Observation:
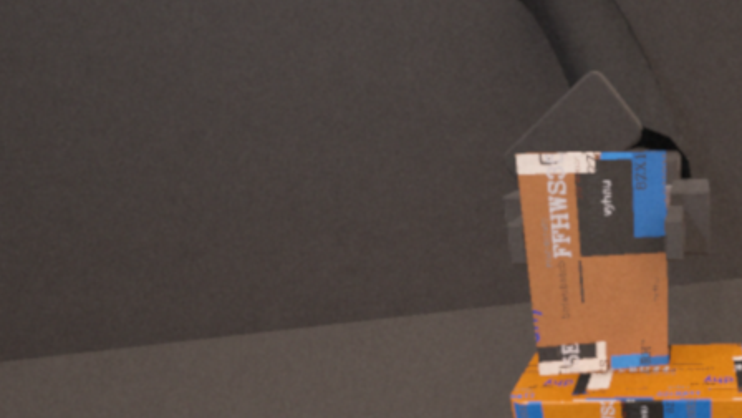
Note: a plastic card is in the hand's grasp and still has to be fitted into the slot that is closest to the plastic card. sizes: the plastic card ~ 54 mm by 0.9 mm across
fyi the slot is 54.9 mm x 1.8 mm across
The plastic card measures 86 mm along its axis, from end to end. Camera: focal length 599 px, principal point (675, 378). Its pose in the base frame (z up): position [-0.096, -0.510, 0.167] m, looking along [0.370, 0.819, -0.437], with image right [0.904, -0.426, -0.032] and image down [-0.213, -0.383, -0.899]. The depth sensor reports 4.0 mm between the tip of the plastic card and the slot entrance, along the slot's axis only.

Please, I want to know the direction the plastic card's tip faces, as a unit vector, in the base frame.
[-0.04, -0.01, -1.00]

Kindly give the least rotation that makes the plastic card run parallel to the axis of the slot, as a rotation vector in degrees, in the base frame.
[1, -2, 0]

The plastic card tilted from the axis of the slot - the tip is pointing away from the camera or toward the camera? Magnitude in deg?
toward, 1°

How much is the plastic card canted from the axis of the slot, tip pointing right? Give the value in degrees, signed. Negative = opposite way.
-2

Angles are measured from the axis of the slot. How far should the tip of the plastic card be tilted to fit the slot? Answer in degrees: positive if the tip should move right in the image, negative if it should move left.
+2°

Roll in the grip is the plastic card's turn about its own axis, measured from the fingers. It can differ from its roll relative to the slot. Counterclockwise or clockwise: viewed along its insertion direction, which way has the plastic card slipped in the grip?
It has slipped counterclockwise in the grip.

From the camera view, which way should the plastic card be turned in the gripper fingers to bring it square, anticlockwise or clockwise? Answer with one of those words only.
clockwise

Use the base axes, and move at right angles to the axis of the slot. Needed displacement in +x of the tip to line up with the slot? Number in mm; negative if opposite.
5

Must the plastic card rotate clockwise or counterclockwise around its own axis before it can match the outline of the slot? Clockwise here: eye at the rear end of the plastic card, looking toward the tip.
clockwise

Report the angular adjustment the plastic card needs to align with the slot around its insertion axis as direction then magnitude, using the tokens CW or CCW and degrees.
CW 13

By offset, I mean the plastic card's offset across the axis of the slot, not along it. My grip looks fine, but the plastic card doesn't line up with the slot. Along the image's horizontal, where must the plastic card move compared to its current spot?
To the right of it.

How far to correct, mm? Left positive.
-3 mm

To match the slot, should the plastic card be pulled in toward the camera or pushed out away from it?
Pushed out

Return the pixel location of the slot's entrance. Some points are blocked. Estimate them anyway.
(612, 371)

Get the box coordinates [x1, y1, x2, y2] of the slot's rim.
[551, 369, 674, 373]

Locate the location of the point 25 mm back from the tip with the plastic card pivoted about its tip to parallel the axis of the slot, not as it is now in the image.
(600, 313)

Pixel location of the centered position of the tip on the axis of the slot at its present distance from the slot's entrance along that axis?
(611, 362)

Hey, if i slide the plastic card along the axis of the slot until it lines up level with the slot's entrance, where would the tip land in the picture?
(605, 378)
